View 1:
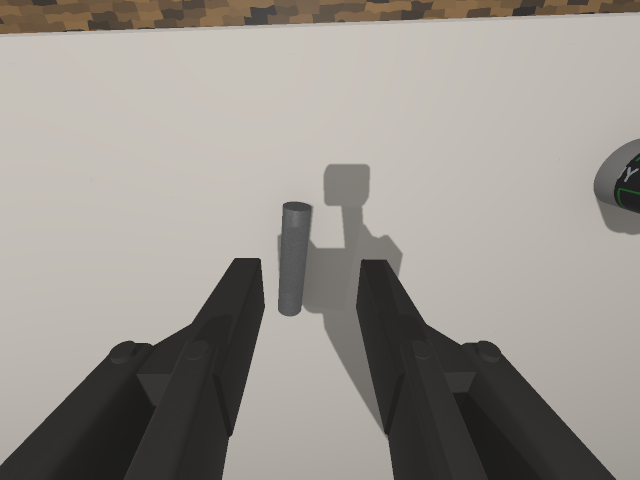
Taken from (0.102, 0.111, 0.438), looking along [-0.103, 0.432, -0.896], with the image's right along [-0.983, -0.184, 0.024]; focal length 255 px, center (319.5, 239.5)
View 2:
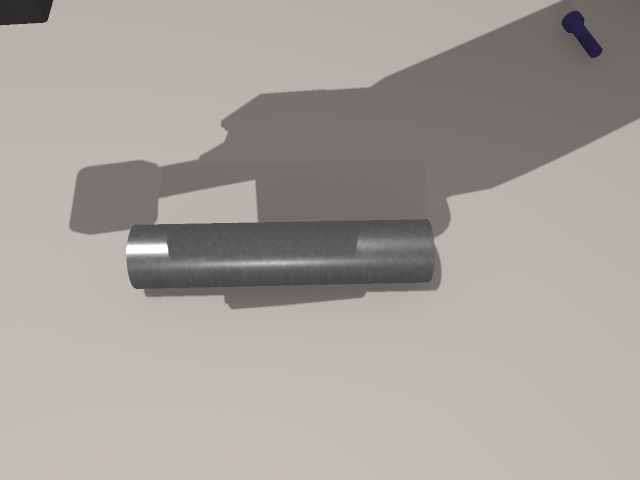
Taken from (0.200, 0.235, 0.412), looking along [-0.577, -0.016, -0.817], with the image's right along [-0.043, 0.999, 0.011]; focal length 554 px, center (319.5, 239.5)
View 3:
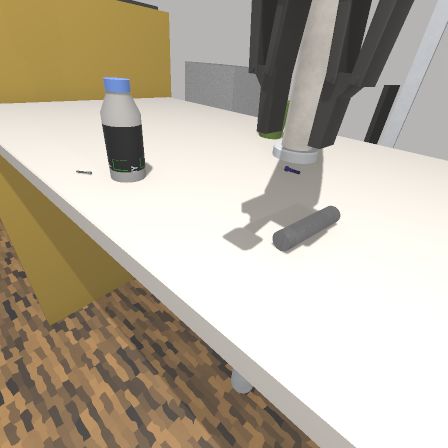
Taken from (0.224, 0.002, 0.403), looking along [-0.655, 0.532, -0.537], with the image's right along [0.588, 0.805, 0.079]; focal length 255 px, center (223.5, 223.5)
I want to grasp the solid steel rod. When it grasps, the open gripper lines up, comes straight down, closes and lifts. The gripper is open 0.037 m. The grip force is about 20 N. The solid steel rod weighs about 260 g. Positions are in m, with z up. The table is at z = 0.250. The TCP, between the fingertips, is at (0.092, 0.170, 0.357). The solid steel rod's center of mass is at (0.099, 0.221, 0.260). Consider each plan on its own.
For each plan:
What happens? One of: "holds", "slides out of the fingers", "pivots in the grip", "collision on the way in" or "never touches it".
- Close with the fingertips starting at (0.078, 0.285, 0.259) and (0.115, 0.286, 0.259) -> never touches it
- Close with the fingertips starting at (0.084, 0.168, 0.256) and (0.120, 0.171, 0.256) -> holds
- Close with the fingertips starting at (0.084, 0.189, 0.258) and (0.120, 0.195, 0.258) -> holds
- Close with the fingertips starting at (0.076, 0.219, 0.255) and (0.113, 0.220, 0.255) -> holds
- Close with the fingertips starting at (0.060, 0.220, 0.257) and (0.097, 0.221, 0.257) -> collision on the way in
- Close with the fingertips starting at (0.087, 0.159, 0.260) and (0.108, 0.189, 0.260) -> collision on the way in
